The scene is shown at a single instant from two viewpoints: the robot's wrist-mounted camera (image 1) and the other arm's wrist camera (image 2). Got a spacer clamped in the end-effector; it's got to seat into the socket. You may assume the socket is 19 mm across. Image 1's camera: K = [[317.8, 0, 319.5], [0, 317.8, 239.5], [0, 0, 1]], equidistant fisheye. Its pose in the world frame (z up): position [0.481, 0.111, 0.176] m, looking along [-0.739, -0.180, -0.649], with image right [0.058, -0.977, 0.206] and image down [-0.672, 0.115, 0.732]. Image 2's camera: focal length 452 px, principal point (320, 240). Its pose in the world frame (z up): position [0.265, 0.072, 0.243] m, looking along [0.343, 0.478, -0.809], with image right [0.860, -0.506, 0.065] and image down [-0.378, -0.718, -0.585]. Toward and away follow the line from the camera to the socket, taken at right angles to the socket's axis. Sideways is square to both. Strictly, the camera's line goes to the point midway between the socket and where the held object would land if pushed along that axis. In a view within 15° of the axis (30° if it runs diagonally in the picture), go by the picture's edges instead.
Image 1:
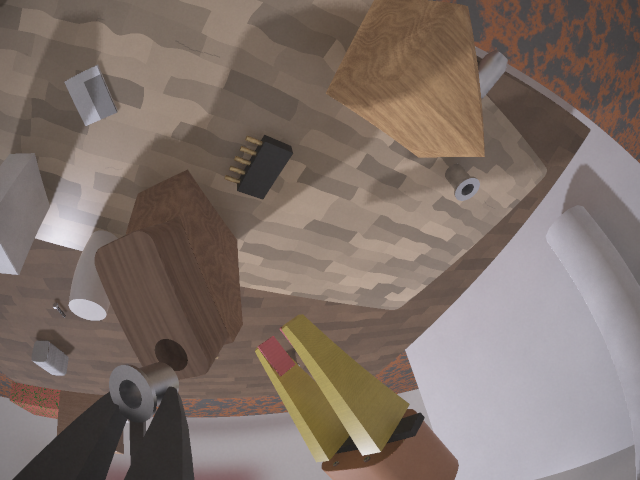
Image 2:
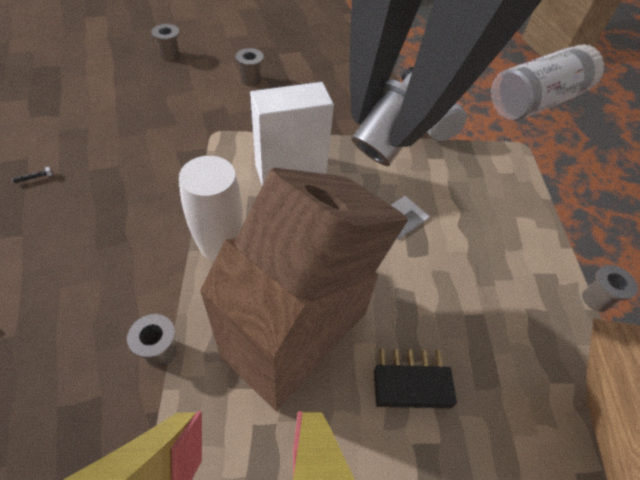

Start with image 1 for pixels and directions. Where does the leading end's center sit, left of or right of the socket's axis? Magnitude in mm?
Right, 4.6 mm
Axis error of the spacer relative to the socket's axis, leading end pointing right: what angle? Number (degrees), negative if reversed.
18
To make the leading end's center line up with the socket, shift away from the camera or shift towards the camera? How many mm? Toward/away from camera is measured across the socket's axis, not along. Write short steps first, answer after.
Image 1: leading end at (163, 381), socket at (170, 355)
Image 2: leading end at (370, 151), socket at (326, 197)
Let g be the gap along the axis, d the offset away from image 1's camera, and s the offset to the right in image 1
s ≈ 4.6 mm
In image 1 it looks 11.4 mm out along the axis: 0.66 g + 0.75 d - 0.02 s = 11.4
In image 2 it looks 22.2 mm out along the axis: 0.97 g - 0.02 d - 0.23 s = 22.2
Solving: g = 23.9 mm, d = -5.7 mm
Answer: Away, 5.7 mm
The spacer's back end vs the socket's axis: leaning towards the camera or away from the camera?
Towards
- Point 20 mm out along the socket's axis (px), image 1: (153, 376)
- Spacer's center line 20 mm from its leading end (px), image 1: (134, 392)
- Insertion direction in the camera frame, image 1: [0.01, -0.17, 0.98]
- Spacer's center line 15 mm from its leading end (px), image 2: (394, 118)
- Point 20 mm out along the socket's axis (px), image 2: (351, 151)
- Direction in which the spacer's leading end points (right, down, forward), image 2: [-0.59, 0.81, -0.01]
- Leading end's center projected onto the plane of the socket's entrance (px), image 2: (338, 207)
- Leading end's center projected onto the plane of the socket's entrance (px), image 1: (182, 355)
